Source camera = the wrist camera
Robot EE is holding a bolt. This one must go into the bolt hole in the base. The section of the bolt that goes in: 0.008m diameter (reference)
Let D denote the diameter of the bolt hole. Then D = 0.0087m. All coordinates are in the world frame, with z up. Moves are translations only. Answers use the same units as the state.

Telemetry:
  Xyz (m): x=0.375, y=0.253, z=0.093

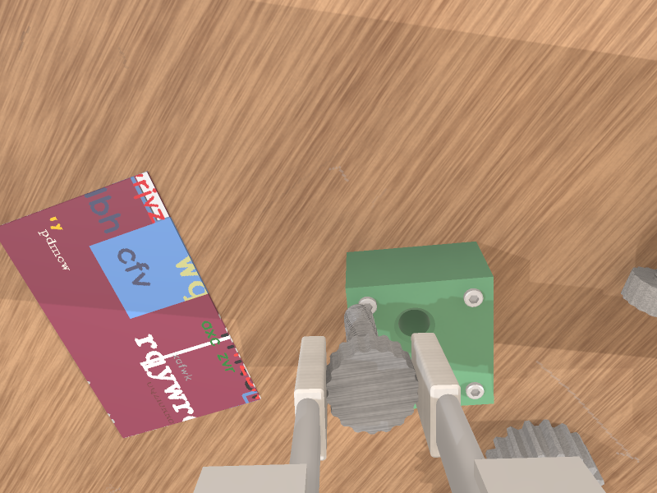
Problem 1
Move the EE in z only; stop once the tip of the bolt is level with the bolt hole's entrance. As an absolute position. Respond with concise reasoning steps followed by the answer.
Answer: Now at x=0.375, y=0.253, z=0.093
Move by x=0.000, y=0.000, z=-0.003
x: 0.375 + 0.000 = 0.375
y: 0.253 + 0.000 = 0.253
z: 0.093 - 0.003 = 0.090
So: x=0.375, y=0.253, z=0.090
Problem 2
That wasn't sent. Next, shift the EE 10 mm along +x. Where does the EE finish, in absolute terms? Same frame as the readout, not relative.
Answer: x=0.385, y=0.253, z=0.093
